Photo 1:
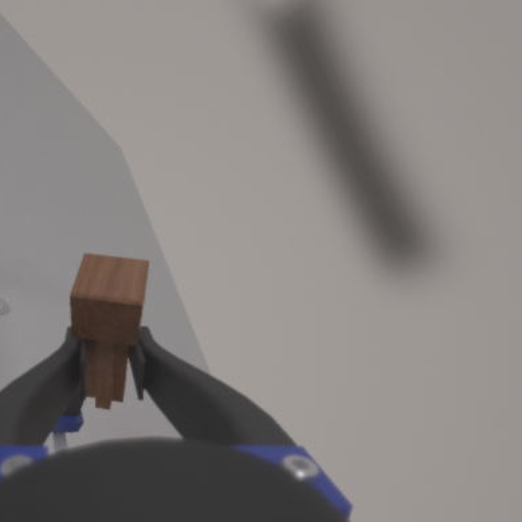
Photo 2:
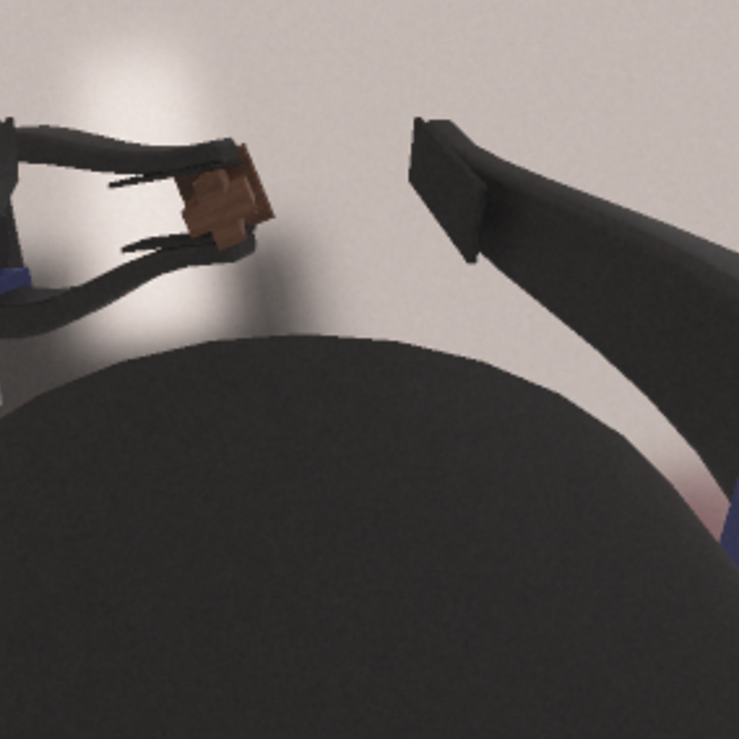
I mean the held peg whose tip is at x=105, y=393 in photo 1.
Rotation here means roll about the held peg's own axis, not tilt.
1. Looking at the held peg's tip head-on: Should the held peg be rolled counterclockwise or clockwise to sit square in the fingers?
clockwise

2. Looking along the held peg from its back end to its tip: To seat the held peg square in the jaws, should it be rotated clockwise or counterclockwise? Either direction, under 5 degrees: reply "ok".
counterclockwise
